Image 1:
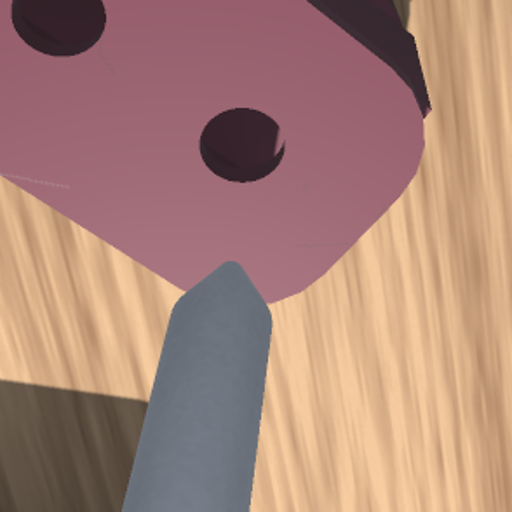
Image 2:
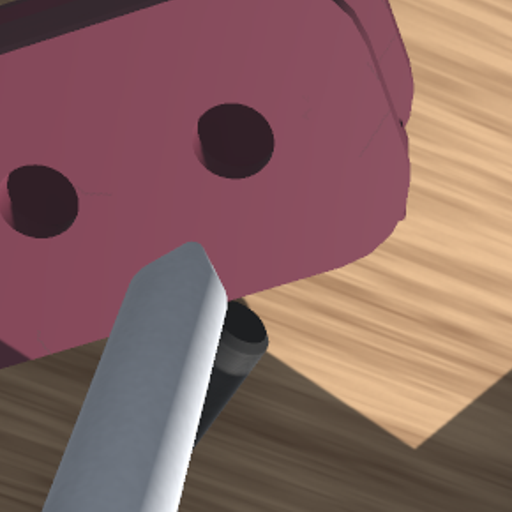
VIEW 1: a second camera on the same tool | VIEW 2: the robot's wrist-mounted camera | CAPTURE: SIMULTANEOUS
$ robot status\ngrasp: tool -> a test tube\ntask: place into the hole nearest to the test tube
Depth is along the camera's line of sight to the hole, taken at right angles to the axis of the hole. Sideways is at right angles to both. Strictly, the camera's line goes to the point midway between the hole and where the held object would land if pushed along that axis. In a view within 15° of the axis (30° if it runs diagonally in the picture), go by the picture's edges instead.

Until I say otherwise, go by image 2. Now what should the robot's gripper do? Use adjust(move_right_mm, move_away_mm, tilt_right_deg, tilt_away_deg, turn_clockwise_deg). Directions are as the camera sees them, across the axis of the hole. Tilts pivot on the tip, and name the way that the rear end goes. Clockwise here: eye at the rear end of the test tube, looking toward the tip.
adjust(-0.3, 0.0, -2, -4, 0)
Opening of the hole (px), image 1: (242, 145)
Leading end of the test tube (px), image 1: (231, 270)
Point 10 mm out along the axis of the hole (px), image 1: (238, 186)
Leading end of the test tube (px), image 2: (192, 251)
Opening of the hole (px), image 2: (233, 141)
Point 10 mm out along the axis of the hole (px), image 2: (219, 177)
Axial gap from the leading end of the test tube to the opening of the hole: 27 mm
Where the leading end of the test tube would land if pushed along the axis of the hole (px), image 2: (235, 142)
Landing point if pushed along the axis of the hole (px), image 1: (242, 147)

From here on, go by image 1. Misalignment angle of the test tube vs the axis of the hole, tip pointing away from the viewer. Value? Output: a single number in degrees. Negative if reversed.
-3
